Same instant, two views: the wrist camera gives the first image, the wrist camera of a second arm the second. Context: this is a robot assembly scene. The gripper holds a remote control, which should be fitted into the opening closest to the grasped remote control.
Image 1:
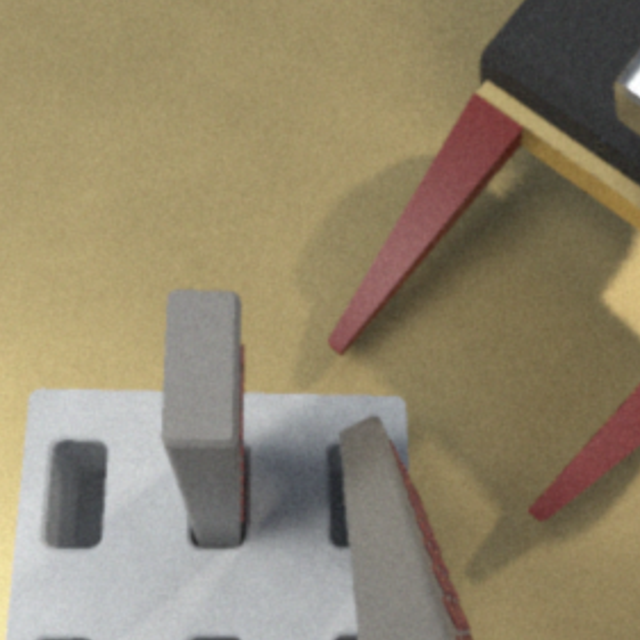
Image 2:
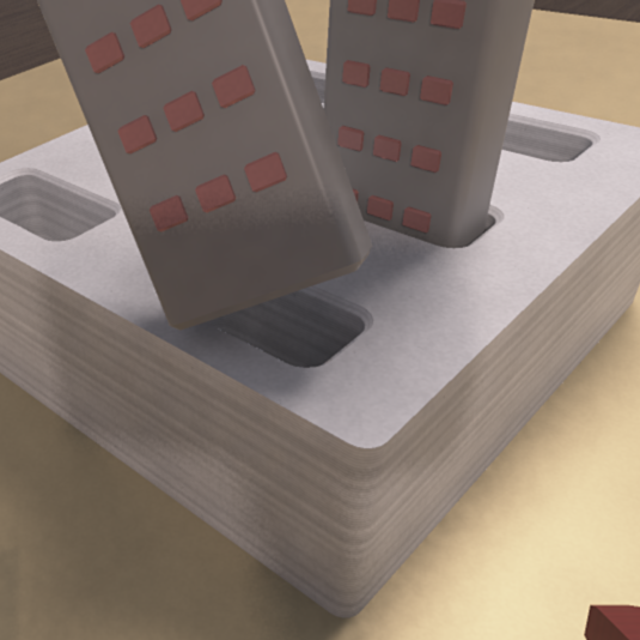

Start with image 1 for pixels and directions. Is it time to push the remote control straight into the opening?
Not yet. Tilt the remote control's rear end 5.0° right and 33.0° up in the image, pivoting on its tip. Twist it 27.9° clockwise, as seen from its rear end. Shift the remote control 6 mm left and 8 mm down in the image. Then slide it straight in.
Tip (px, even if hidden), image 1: [378, 464]
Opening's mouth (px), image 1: [356, 494]
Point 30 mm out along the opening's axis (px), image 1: [372, 469]
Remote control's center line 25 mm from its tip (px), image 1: [385, 491]
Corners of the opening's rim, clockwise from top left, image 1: [328, 442], [380, 443], [384, 547], [330, 547]
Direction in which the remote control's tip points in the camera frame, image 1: [0.00, -0.29, 0.96]
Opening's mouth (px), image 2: [258, 302]
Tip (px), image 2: [271, 294]
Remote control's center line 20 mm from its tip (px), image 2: [223, 169]
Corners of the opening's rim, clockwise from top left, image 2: [151, 288], [216, 249], [375, 317], [310, 369]
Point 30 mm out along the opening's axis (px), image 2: [258, 131]
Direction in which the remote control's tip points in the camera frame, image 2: [0.38, 0.91, 0.15]
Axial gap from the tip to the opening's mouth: 8 mm
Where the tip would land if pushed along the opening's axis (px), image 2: [270, 336]
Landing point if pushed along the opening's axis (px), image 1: [374, 471]
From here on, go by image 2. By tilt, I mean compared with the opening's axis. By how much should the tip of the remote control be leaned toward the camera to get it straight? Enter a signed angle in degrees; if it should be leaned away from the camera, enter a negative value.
-26.6°
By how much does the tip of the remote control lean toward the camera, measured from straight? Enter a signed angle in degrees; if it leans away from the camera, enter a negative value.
26.6°
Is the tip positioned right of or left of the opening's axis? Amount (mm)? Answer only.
2 mm right
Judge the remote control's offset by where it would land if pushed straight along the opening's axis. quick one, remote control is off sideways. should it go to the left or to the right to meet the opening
to the left
